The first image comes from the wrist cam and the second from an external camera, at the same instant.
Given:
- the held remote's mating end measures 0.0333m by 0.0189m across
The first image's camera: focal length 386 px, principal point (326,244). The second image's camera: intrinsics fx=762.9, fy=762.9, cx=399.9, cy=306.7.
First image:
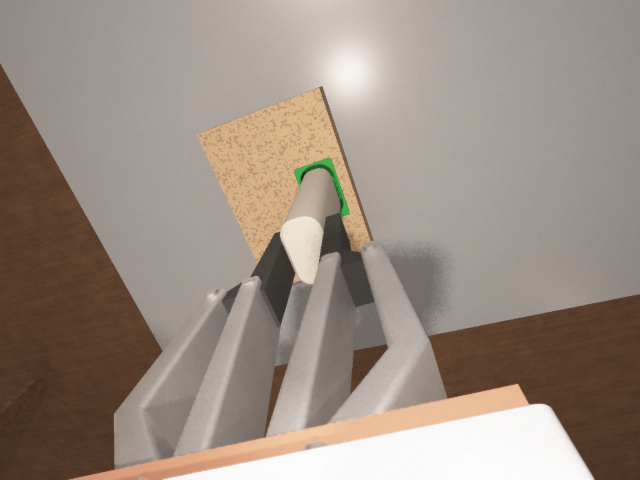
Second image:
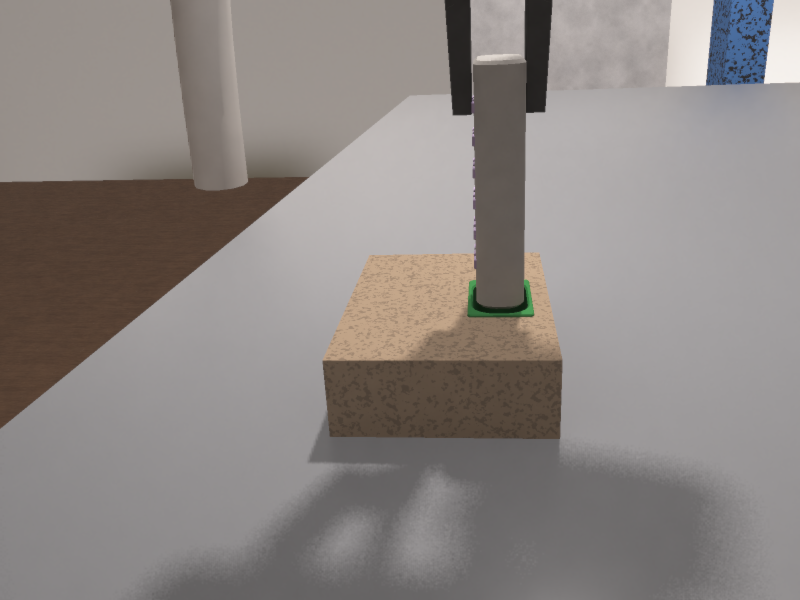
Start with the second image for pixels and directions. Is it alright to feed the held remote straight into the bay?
Yes. It's lined up and straight, so guide it straight in.
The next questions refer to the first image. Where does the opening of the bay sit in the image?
(322,192)
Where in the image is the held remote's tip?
(322,192)
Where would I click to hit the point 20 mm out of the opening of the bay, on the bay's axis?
(320,201)
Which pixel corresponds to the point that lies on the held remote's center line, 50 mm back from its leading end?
(316,219)
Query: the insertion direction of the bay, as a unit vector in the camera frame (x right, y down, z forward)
[0.05, -0.40, 0.91]
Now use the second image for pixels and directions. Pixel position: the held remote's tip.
(499,294)
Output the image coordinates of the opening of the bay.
(499,296)
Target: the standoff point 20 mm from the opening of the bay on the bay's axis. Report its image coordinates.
(499,249)
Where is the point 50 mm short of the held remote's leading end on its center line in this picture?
(499,174)
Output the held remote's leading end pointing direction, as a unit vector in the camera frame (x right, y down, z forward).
[0.05, 0.93, 0.37]
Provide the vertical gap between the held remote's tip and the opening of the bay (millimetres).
0.6 mm
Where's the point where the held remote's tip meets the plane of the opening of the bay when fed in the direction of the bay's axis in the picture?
(499,296)
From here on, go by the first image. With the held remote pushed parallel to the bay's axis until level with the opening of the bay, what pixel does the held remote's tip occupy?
(322,192)
